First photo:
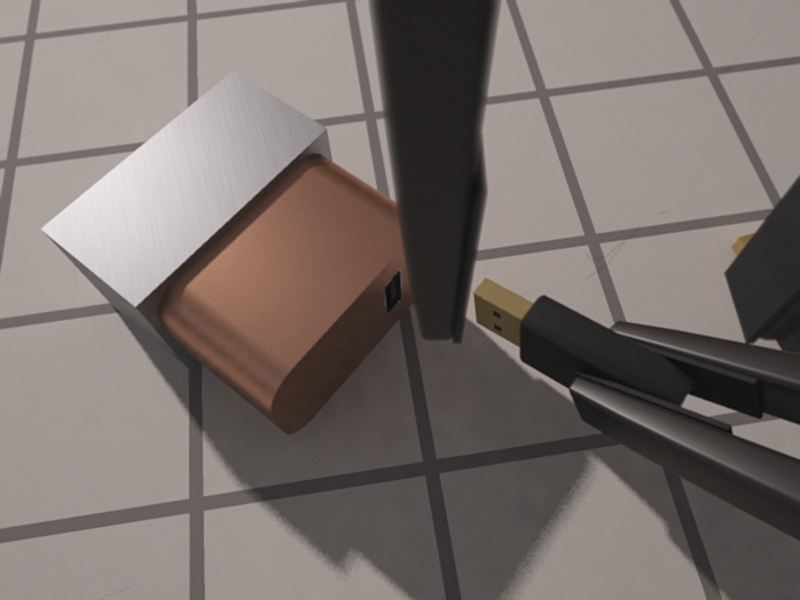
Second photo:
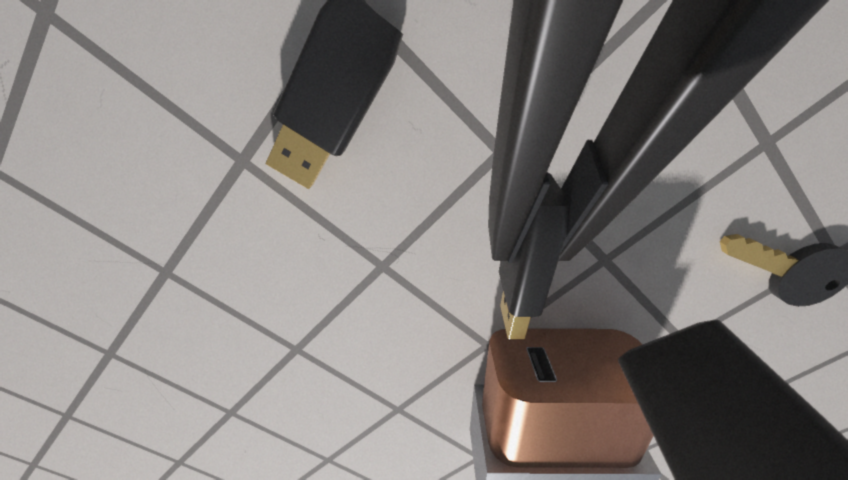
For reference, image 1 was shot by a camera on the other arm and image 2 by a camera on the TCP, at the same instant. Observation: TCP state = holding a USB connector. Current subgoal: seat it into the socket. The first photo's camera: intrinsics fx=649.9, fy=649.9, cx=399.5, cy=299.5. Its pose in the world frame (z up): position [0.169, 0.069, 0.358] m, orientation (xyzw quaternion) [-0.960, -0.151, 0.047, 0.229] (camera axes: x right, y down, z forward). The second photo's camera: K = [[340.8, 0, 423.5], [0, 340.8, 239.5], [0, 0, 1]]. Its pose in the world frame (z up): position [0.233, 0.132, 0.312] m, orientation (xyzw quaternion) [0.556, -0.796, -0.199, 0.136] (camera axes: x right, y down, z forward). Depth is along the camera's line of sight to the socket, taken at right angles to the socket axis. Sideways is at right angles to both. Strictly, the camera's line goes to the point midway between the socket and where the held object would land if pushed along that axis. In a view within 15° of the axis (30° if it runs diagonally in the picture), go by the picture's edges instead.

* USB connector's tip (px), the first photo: [480, 300]
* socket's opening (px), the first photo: [393, 292]
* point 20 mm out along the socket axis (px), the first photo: [472, 347]
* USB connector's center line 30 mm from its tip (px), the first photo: [613, 374]
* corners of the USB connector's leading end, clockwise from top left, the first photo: [485, 276], [487, 307], [475, 323], [472, 292]
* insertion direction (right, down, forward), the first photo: [-0.78, -0.54, 0.30]
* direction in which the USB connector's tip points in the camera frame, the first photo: [-0.77, -0.46, 0.44]
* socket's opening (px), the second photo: [540, 363]
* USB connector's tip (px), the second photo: [511, 321]
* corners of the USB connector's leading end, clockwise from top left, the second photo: [500, 305], [515, 305], [524, 339], [508, 339]
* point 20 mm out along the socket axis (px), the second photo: [552, 310]
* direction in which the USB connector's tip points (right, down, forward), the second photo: [0.01, 0.79, 0.61]
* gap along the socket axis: 15 mm
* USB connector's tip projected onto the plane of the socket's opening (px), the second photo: [505, 359]
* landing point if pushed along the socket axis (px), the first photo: [423, 262]
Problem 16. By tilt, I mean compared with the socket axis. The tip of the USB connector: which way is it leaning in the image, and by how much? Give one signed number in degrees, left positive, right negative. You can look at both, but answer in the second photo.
3°
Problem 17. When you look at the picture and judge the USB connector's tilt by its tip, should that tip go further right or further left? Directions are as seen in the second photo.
The tip should go further right.
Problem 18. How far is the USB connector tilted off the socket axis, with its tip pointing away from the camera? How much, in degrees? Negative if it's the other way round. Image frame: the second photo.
9
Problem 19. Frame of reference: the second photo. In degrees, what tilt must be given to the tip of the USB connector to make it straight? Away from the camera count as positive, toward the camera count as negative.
-9°
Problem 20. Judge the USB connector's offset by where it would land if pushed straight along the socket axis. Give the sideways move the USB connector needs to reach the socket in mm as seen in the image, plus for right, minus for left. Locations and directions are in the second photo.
+10 mm
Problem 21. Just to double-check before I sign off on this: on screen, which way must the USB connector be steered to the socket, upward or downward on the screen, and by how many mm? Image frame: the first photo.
Downward, 9 mm
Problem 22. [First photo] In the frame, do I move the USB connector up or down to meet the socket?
down
